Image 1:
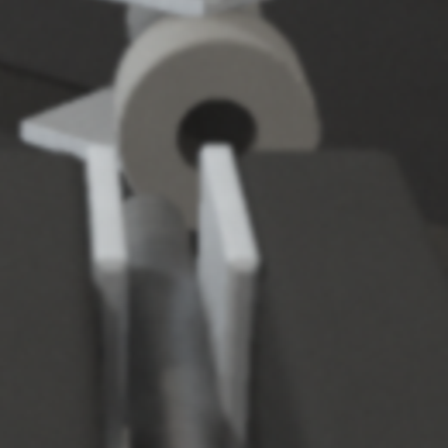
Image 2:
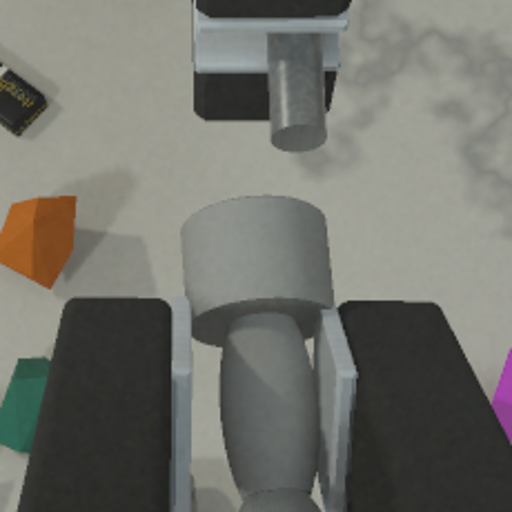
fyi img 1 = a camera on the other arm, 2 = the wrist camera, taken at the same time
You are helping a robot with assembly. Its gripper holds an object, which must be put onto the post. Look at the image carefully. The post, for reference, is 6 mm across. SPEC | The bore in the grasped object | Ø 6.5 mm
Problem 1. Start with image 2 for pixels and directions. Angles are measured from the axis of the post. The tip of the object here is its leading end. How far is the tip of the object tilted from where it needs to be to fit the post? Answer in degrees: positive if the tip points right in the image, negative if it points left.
-3°
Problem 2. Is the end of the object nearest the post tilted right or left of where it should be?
left
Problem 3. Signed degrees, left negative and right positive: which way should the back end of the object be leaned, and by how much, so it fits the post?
-3°
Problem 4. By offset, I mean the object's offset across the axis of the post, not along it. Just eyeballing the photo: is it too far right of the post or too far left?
It's too far left.
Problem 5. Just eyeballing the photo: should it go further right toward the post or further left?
It should go further right.
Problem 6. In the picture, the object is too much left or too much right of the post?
Too much left
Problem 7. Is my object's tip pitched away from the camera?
No.
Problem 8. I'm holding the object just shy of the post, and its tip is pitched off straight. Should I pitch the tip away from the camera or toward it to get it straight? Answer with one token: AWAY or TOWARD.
AWAY
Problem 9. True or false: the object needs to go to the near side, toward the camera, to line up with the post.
True
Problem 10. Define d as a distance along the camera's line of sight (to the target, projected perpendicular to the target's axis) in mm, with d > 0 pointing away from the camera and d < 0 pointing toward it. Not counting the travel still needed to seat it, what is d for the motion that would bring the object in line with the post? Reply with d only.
-5.3
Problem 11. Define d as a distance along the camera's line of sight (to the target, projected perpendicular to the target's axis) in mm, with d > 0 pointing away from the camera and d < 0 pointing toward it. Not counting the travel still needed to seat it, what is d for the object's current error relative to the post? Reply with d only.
5.3
